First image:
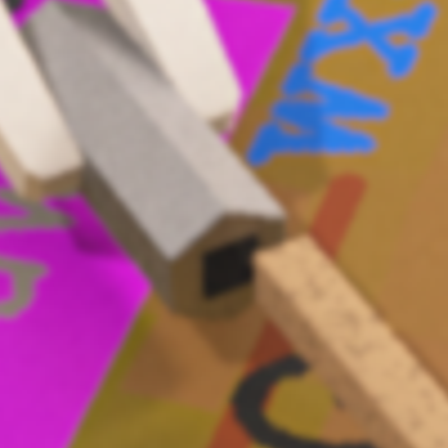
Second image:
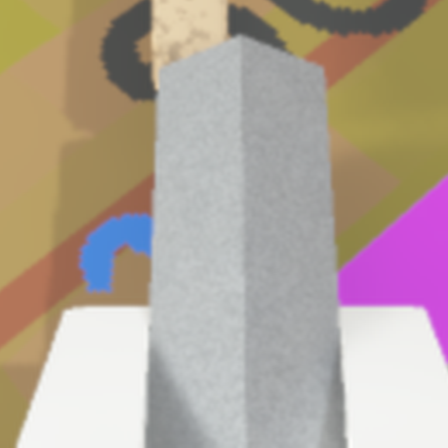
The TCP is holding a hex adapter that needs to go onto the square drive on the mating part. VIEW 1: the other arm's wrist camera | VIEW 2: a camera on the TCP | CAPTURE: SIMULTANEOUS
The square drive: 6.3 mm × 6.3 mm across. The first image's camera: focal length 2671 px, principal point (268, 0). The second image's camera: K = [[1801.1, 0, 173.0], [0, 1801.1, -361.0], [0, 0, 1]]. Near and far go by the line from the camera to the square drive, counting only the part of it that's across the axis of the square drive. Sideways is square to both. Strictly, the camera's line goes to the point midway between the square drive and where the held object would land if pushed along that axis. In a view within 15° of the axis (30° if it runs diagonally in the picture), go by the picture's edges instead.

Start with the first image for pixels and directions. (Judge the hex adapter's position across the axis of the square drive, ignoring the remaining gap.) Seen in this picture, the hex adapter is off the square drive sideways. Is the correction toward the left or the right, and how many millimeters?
Toward the right, 4 mm
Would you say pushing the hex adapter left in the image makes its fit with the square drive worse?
Yes
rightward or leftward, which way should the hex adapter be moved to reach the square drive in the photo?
rightward
